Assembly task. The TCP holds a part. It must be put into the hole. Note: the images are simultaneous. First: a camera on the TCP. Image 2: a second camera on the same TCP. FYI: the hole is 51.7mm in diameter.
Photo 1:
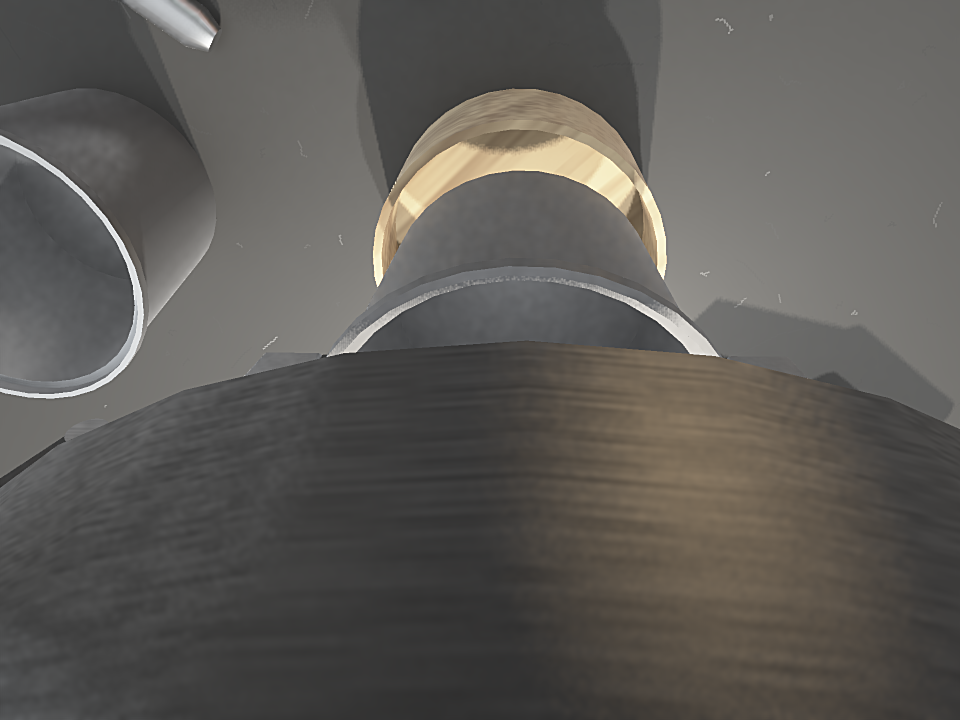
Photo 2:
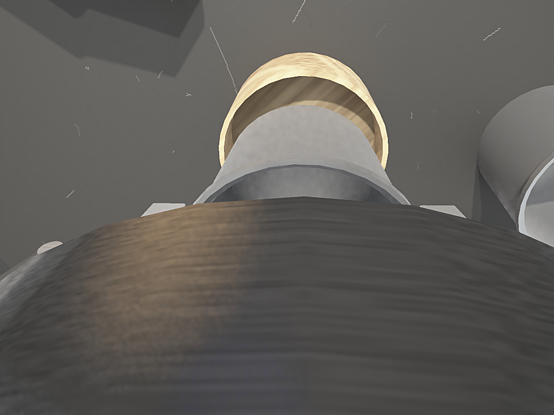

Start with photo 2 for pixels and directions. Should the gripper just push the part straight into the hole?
Yes. It's lined up and straight, so slide it straight in.
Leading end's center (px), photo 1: [520, 298]
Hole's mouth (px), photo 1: [517, 270]
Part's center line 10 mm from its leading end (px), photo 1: [520, 327]
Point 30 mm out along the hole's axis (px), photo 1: [517, 354]
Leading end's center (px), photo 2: [301, 177]
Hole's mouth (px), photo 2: [302, 156]
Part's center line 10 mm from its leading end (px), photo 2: [300, 194]
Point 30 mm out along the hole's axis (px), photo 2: [302, 205]
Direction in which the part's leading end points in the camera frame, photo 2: [0.06, -0.53, 0.85]
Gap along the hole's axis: 13.3 mm
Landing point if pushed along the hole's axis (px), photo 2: [301, 159]
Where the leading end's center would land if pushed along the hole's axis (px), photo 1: [520, 266]
